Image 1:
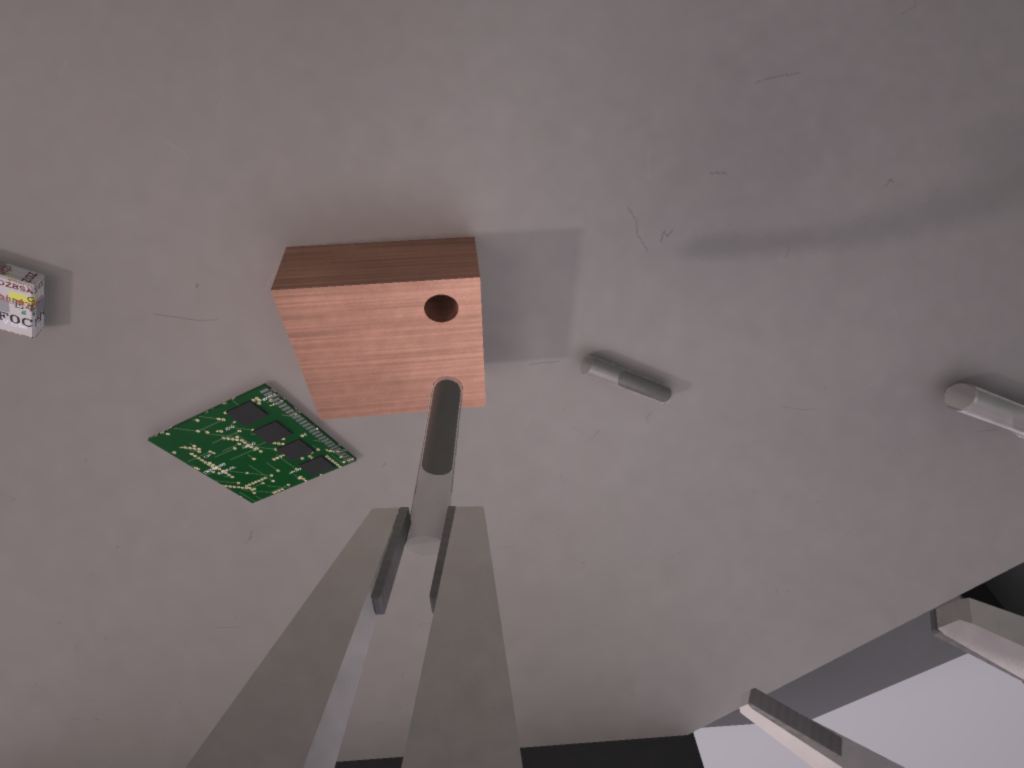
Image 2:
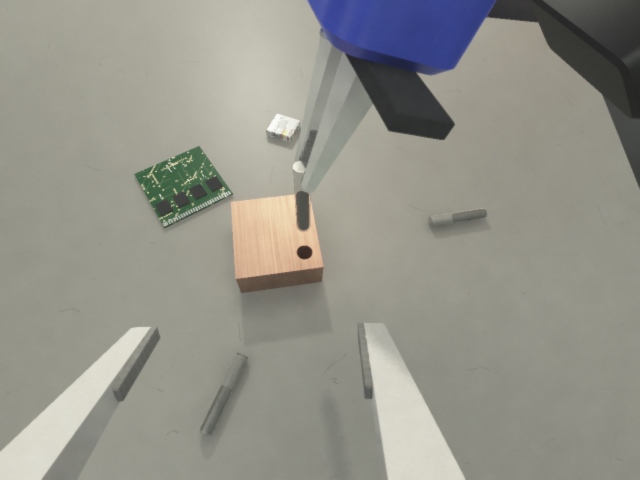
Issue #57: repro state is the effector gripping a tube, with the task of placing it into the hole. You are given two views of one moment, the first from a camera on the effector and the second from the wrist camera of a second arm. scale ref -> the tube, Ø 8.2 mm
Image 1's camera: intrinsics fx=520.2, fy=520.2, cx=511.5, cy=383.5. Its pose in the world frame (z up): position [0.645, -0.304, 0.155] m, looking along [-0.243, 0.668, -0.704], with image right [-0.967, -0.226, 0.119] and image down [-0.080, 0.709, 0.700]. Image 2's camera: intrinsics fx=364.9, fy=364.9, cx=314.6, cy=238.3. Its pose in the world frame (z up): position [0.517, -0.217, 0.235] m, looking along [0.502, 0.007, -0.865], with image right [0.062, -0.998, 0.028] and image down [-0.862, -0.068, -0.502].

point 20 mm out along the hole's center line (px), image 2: [304, 236]
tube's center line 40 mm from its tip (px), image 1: [429, 521]
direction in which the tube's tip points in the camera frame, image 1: [0.01, -0.71, 0.71]
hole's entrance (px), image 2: [304, 252]
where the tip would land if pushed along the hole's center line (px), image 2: [303, 253]
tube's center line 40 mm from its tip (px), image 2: [301, 175]
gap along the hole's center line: 32.9 mm
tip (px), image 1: [448, 386]
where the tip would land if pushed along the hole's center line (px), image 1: [444, 310]
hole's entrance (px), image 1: [441, 308]
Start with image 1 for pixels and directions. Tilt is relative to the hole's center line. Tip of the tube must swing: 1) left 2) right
1
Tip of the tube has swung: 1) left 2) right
2
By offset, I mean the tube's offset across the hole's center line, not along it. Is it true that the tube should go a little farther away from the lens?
No
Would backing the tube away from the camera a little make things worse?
Yes
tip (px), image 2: [303, 227]
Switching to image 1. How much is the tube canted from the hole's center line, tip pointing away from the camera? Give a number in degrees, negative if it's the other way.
-1
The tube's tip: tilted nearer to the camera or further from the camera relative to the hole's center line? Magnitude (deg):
nearer, 1°
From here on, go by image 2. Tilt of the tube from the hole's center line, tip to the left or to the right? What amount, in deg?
right, 1°
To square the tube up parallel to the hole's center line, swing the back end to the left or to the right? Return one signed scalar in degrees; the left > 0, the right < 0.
-1
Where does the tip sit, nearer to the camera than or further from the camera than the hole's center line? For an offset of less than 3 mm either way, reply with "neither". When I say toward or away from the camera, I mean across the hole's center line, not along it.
neither
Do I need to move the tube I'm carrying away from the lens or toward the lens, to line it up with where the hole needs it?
I need to move it away from the lens.
